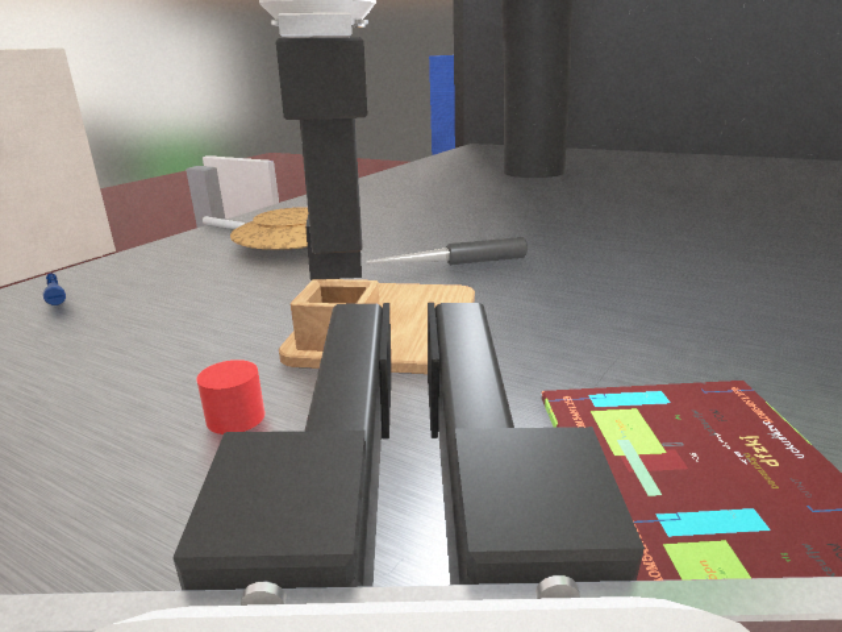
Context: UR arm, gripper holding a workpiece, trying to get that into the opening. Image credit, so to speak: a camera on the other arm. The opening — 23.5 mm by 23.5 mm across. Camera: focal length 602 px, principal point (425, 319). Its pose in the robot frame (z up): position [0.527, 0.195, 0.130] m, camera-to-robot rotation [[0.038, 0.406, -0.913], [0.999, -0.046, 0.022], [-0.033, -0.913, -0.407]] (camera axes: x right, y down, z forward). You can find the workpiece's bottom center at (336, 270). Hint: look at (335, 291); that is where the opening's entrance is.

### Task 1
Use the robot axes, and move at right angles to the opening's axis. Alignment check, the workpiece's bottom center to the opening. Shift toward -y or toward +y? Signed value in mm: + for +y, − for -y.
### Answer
-1

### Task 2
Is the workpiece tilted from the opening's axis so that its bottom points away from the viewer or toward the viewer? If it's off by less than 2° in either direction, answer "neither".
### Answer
neither

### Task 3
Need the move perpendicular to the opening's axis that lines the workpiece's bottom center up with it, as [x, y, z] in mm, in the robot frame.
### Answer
[-0.4, -1.3, 0.0]

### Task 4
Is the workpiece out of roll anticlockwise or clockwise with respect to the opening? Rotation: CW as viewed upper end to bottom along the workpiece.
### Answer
anticlockwise

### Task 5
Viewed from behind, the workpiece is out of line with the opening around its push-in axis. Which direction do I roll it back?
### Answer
Clockwise

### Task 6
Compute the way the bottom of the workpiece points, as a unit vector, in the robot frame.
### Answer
[-0.01, -0.03, -1.00]

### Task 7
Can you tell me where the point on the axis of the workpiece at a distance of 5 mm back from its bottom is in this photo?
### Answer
(335, 259)

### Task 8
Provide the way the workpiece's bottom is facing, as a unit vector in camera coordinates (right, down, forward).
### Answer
[0.00, 0.91, 0.41]

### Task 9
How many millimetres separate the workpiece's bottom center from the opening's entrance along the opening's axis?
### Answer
11 mm

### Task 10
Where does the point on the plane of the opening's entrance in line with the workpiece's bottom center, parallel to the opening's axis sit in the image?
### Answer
(338, 291)

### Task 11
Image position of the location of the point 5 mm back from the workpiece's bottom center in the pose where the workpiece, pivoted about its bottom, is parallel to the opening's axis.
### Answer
(335, 259)
